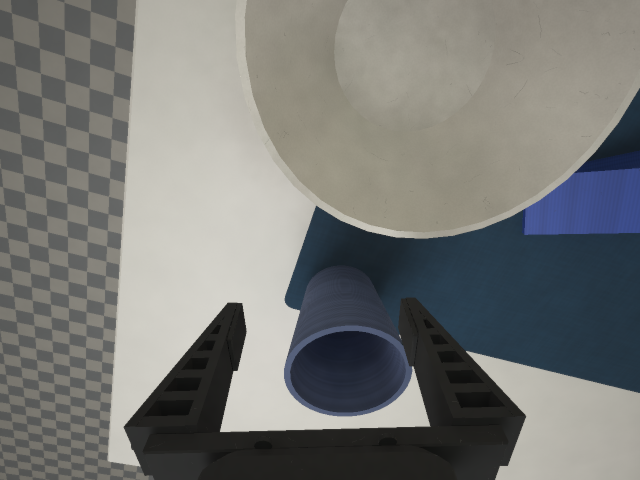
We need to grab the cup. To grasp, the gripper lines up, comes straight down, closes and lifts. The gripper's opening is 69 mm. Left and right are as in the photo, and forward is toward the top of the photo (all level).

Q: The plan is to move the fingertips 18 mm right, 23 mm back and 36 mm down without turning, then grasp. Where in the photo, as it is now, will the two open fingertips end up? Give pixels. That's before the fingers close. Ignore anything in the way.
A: (292, 307) and (414, 304)

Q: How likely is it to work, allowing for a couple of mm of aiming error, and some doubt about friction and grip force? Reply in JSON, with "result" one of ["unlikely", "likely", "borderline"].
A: {"result": "borderline"}

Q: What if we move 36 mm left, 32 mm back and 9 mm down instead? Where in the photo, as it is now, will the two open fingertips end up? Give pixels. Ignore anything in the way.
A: (182, 356) and (318, 352)

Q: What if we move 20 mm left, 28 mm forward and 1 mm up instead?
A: (189, 265) and (358, 261)

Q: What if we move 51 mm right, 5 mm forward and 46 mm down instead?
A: (350, 253) and (475, 250)

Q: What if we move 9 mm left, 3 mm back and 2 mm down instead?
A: (226, 319) and (377, 315)
